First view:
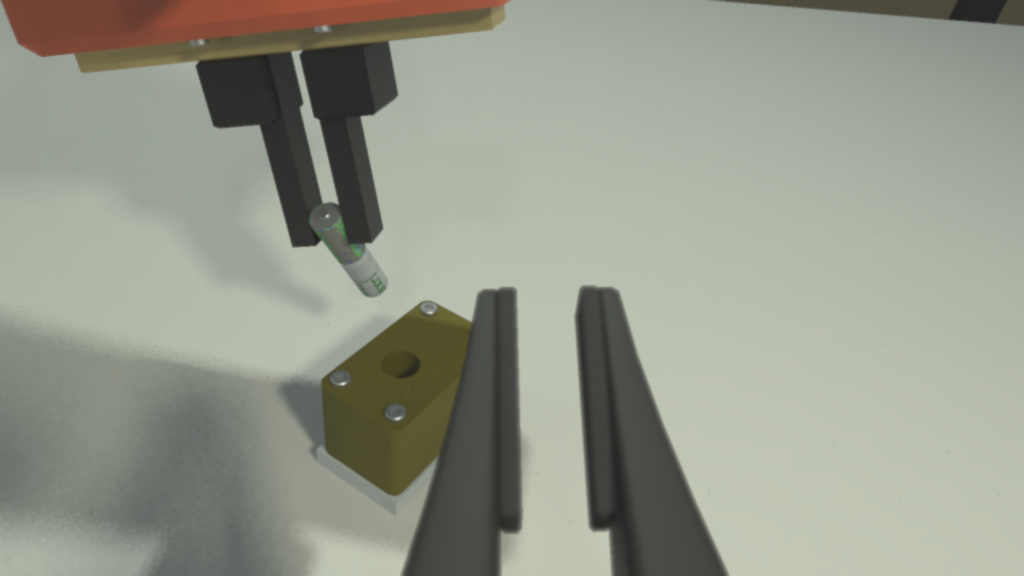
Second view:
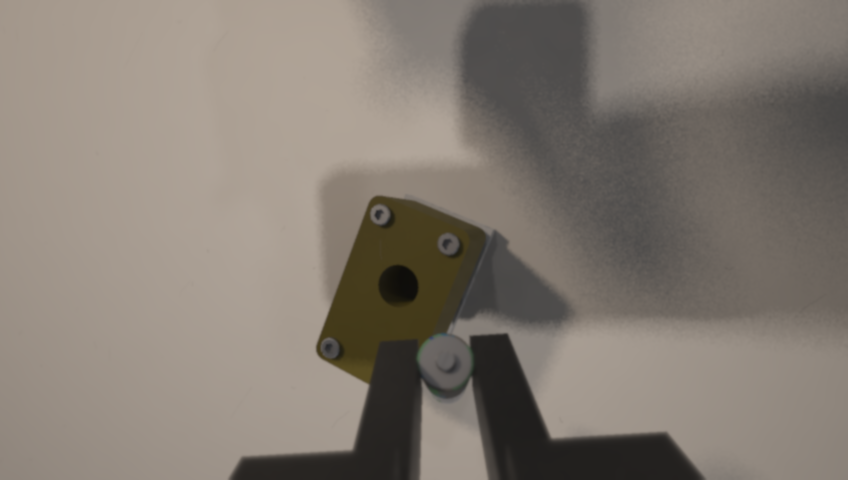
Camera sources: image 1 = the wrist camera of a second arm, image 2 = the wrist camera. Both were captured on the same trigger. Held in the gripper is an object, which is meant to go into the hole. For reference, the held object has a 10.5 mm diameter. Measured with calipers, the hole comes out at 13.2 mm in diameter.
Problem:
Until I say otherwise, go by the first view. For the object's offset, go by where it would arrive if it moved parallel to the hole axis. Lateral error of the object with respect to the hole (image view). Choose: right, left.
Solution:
Left
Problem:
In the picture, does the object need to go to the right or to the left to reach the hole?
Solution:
It needs to go to the right.
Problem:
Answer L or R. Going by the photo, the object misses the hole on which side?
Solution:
L
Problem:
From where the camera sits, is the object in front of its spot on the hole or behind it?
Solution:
behind
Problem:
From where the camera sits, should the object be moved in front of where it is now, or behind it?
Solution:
in front
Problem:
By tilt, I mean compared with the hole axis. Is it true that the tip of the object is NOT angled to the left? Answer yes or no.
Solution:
yes
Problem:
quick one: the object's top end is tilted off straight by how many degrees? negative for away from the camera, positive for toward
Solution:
+21.4°
